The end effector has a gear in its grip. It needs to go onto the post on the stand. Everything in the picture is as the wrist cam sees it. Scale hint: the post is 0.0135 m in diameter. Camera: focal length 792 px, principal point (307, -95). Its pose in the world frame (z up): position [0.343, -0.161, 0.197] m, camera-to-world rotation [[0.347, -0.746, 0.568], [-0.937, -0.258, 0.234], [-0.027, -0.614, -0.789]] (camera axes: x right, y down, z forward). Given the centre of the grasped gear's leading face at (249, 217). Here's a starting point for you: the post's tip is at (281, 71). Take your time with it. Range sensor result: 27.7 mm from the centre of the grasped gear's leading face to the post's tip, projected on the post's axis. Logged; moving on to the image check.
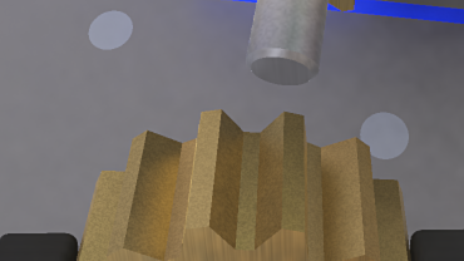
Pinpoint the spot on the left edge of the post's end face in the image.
(250, 66)

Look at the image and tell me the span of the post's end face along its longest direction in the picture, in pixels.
62 px

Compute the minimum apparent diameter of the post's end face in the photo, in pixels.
27 px

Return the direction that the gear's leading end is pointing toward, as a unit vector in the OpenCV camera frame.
[-0.01, -0.54, 0.84]

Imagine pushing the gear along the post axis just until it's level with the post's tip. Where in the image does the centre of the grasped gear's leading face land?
(277, 54)

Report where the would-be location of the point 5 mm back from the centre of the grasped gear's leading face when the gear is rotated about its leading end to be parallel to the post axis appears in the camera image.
(243, 251)

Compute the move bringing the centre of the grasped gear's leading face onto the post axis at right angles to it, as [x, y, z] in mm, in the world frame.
[0.1, -0.3, -6.5]

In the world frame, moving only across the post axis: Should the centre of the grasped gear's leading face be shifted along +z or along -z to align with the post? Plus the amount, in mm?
-z, 7 mm

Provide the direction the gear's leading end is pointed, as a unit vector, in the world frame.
[0.88, 0.34, -0.33]

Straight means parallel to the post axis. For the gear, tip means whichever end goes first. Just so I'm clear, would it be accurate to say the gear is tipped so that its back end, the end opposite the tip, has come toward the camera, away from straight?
Yes

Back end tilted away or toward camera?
toward

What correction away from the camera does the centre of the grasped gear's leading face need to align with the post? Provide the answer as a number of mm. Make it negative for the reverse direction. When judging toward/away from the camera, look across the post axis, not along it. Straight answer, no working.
+6

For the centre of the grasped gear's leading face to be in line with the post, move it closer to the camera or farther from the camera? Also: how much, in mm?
Farther, 6 mm

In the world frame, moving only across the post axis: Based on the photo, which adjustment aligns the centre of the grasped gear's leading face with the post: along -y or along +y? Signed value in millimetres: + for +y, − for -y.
0

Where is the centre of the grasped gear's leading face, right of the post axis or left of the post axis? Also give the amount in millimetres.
Left, 1 mm

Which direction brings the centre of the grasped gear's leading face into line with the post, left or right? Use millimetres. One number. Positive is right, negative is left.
+1

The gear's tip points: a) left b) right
a

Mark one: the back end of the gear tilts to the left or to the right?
right
